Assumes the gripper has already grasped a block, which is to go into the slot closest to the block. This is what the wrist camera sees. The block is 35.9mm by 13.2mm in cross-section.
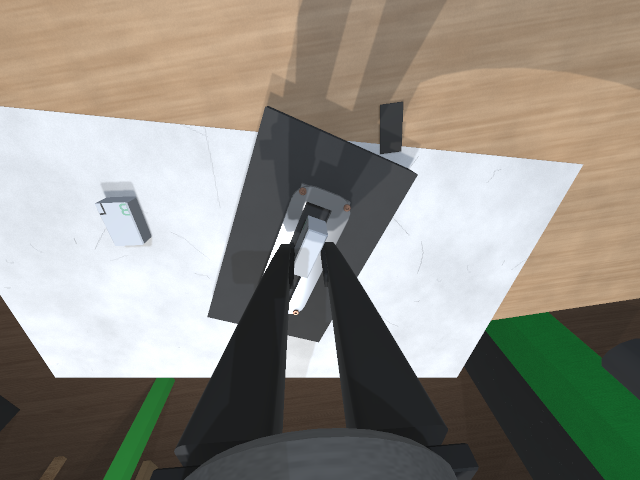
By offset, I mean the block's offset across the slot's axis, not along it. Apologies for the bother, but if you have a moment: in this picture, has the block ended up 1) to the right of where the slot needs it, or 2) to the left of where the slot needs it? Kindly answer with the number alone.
2
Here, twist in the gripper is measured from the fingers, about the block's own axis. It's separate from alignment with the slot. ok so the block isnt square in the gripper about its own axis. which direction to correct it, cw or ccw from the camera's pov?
ccw
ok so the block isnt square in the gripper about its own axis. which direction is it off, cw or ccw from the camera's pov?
cw
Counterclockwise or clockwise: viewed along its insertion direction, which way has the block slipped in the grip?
It has slipped clockwise in the grip.
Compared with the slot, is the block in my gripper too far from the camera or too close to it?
It's too far from the camera.
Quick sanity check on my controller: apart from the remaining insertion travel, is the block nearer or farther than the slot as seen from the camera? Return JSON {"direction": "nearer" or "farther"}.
{"direction": "farther"}
